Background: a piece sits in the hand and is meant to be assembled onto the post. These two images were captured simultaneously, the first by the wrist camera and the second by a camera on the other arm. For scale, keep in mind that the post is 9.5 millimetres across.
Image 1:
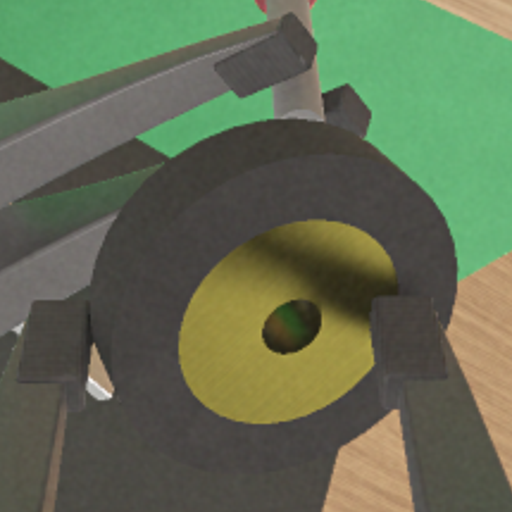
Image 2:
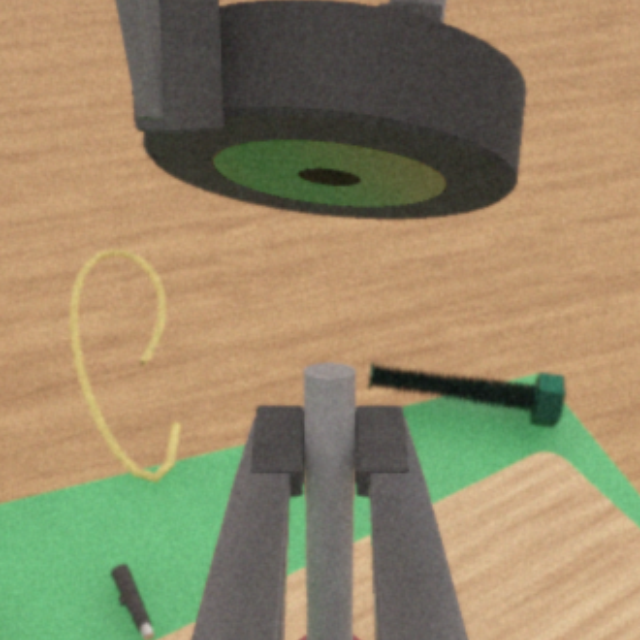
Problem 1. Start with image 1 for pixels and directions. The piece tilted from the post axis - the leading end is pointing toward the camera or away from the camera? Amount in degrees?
Away, 6 degrees
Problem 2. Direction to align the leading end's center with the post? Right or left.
Right
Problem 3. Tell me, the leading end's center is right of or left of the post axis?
Left
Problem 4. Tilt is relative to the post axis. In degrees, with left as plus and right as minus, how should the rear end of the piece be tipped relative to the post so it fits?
+20°
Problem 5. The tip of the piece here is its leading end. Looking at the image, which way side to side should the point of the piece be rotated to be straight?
Right
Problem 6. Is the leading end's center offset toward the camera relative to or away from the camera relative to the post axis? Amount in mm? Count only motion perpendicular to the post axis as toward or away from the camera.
Away, 6 mm
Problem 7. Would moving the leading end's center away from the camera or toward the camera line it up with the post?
Toward
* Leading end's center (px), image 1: (258, 281)
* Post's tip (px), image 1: (300, 131)
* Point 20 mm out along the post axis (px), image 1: (306, 194)
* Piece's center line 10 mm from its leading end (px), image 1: (281, 312)
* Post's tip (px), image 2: (329, 370)
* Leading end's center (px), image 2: (329, 177)
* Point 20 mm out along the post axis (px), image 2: (329, 261)
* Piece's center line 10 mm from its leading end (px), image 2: (335, 113)
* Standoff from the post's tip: 35 mm
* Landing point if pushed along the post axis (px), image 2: (329, 390)
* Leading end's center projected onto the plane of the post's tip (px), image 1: (253, 161)
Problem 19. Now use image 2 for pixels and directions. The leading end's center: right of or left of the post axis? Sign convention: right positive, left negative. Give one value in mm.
0
